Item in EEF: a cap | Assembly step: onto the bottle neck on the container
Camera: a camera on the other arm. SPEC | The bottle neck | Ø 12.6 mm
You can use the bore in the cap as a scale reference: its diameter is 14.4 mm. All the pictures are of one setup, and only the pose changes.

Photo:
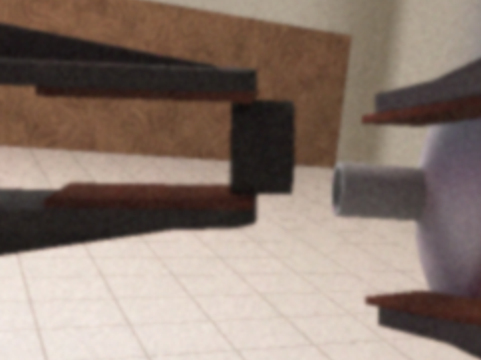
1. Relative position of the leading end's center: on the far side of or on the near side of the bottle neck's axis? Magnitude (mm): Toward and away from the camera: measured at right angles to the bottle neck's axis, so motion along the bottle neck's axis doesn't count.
5.8 mm to the near side

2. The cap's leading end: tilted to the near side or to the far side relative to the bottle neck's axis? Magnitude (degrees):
6° to the near side

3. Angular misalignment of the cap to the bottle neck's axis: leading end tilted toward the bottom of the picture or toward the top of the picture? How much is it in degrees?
3° up

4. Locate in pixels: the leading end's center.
(292, 148)

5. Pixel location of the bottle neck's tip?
(336, 189)

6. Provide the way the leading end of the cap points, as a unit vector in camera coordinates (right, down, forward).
[0.98, 0.02, 0.22]

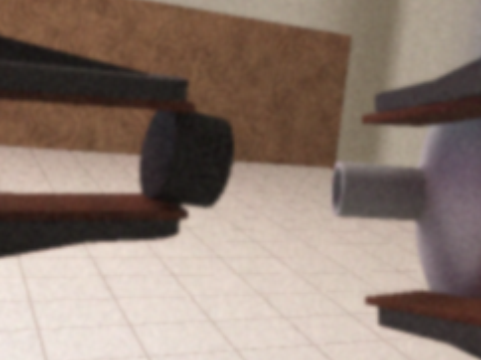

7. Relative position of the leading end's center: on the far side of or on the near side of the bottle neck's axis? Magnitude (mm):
3.0 mm to the far side

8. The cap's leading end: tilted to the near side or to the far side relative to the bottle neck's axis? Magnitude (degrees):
19° to the far side

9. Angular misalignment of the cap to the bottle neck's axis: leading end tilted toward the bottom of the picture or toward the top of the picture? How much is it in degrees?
7° down

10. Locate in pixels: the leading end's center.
(213, 163)

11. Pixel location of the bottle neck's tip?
(336, 189)

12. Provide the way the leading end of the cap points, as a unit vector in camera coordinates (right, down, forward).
[0.78, 0.15, 0.61]

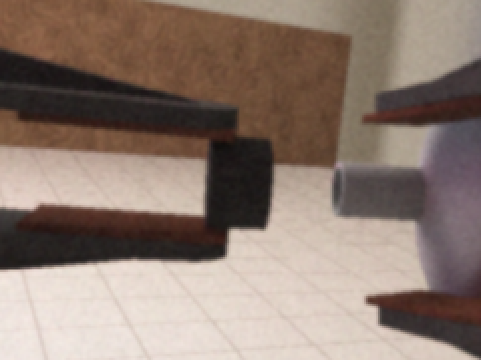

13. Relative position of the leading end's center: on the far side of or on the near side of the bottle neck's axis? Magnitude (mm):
0.0 mm

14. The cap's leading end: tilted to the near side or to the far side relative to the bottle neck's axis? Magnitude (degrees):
0°

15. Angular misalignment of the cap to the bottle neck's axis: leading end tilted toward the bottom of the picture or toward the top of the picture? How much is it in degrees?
0°

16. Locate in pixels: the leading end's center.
(267, 184)

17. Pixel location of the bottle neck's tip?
(336, 189)

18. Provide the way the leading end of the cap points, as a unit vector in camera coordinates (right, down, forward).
[0.95, 0.05, 0.32]

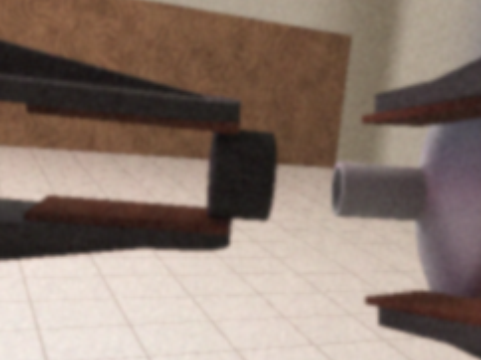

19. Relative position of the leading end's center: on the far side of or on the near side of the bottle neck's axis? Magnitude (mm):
3.8 mm to the far side

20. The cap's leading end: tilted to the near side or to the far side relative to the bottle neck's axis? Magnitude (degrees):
1° to the far side

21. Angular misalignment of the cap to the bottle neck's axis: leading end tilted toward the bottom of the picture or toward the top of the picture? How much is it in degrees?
1° down

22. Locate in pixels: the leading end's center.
(269, 177)

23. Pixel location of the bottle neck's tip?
(336, 189)

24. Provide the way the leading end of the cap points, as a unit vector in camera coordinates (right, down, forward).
[0.94, 0.07, 0.33]

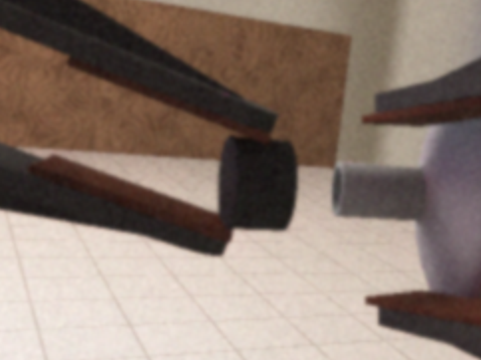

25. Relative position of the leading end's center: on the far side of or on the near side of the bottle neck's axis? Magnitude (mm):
0.5 mm to the near side

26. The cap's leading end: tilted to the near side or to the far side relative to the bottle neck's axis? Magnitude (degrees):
7° to the far side

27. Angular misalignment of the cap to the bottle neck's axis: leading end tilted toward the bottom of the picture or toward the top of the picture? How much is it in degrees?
0°

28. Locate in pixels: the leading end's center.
(285, 186)

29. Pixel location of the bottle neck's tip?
(336, 189)

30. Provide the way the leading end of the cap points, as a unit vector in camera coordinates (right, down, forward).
[0.90, 0.04, 0.43]

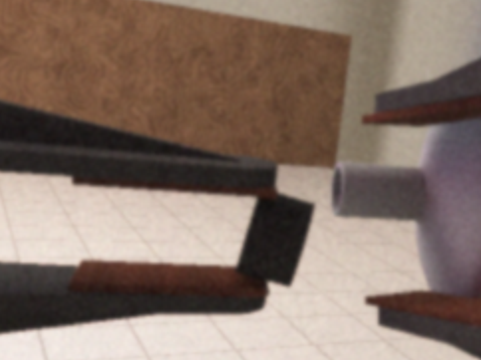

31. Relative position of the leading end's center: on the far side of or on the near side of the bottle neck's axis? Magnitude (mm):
4.5 mm to the far side

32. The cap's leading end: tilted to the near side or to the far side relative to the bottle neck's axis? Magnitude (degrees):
8° to the near side

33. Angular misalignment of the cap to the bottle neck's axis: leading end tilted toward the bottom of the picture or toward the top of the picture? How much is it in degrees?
14° down

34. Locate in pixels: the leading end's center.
(302, 245)

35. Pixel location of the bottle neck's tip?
(336, 189)

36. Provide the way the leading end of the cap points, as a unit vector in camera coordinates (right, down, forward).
[0.94, 0.29, 0.18]

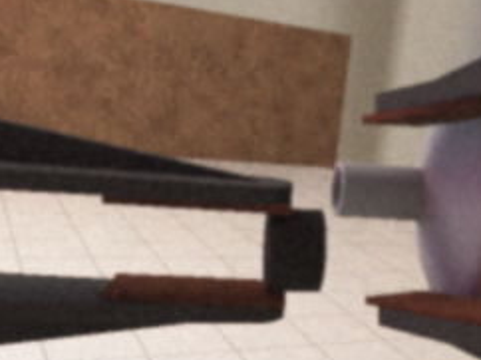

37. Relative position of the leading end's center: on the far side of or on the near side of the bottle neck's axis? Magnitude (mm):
12.2 mm to the far side

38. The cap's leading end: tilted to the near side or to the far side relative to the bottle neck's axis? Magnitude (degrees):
2° to the near side

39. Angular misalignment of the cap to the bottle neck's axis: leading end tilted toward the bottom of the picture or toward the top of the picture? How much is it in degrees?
1° up

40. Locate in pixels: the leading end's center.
(319, 250)

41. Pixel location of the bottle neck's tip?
(336, 189)

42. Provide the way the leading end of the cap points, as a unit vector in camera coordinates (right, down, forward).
[0.96, 0.04, 0.28]

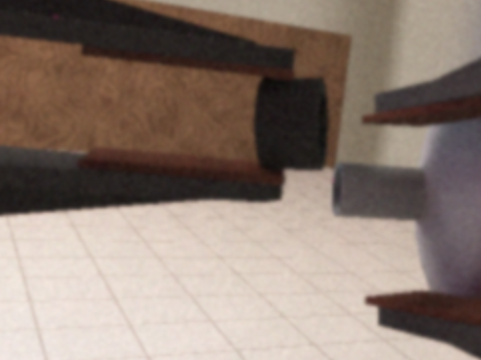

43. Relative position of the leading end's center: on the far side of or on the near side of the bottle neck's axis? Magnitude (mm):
4.6 mm to the near side

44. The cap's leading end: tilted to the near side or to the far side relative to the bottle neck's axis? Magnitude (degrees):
19° to the near side

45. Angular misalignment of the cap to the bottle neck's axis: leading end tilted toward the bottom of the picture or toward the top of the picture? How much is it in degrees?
3° up

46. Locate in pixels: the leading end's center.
(322, 124)

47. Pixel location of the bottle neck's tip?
(336, 189)

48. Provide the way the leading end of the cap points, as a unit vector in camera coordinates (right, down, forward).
[1.00, 0.03, -0.01]
